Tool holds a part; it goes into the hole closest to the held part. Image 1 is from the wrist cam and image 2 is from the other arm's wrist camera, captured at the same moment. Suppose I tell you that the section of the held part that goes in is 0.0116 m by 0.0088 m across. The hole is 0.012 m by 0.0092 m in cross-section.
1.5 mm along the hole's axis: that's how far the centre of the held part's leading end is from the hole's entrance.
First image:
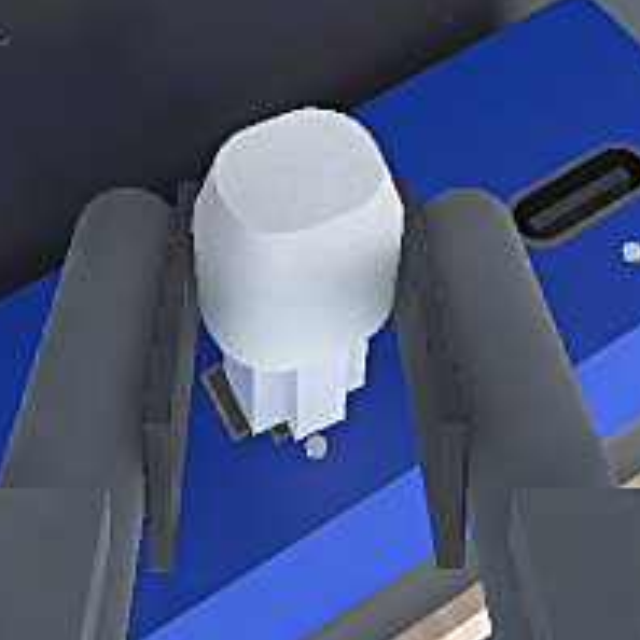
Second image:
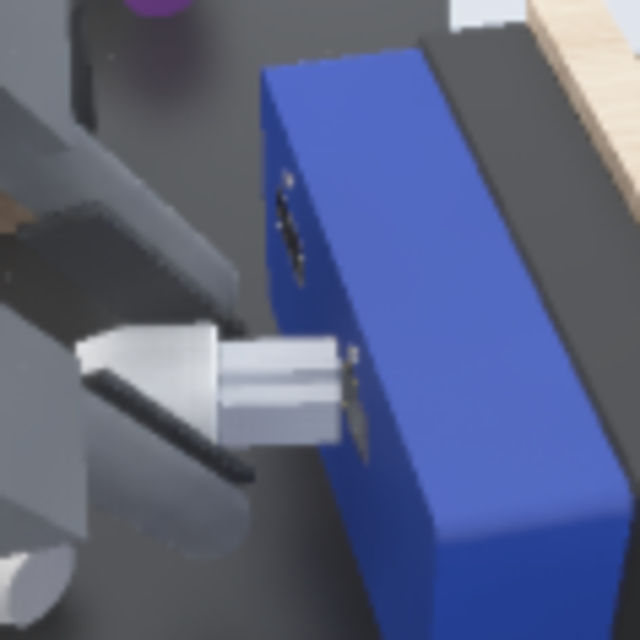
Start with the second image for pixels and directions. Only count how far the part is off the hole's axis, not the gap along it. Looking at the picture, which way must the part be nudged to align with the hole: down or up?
Down
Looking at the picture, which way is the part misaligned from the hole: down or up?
Up
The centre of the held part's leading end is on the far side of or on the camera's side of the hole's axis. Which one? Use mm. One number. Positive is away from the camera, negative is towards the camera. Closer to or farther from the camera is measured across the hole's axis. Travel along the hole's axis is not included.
-1
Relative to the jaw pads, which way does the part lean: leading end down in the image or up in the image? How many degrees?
0 degrees
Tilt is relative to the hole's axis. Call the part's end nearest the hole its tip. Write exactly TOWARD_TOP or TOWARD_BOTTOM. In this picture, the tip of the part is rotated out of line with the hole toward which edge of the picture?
TOWARD_BOTTOM
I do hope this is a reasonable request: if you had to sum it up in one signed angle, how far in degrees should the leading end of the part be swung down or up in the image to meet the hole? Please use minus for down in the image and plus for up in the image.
+6°
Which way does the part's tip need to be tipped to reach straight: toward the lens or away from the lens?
Away from the lens, by 7°.
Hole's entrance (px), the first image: [274, 373]
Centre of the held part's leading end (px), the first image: [294, 381]
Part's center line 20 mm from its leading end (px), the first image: [296, 259]
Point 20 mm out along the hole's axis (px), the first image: [240, 269]
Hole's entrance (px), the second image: [352, 409]
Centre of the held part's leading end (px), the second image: [339, 389]
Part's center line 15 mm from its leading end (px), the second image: [219, 394]
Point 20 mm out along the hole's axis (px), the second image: [197, 434]
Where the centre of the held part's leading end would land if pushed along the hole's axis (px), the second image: [351, 387]
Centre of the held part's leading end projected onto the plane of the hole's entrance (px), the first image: [296, 388]
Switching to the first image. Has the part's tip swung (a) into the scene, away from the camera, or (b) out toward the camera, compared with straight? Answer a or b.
b
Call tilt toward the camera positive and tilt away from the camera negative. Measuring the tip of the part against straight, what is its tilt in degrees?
+2°
